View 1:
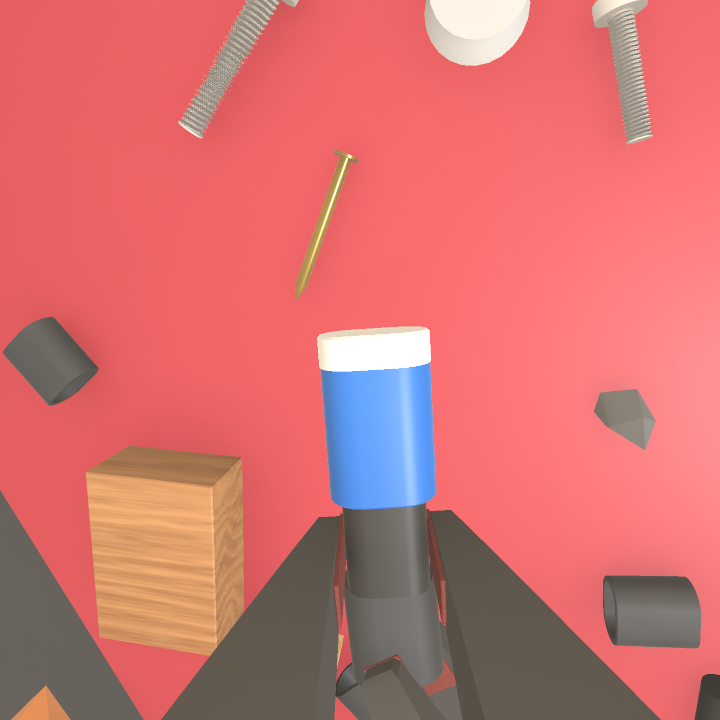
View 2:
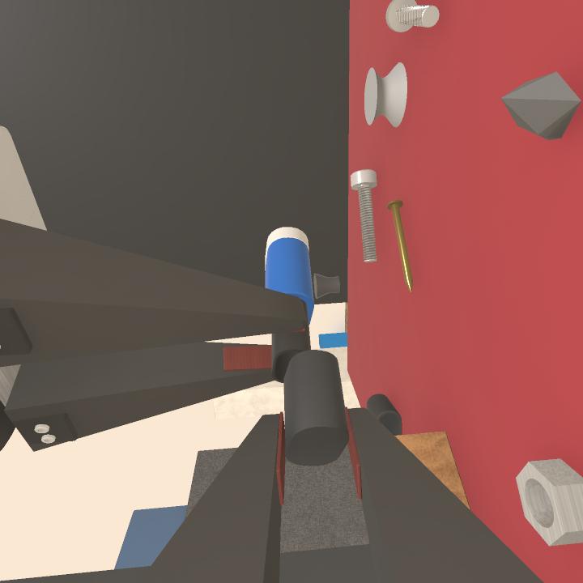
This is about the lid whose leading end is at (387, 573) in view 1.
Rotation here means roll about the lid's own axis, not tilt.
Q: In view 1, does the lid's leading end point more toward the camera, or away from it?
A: toward
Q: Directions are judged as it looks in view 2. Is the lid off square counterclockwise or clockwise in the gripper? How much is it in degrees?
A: clockwise, 16.3 degrees
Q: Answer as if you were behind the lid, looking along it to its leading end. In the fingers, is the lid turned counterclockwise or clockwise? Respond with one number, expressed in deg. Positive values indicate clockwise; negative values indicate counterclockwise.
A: 16.3
